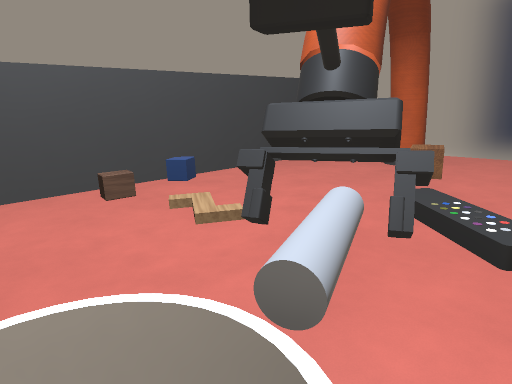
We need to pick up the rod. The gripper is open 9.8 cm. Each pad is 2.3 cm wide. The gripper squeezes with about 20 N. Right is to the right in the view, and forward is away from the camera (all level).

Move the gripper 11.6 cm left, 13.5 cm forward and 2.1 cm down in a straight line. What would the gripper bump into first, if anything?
The rod
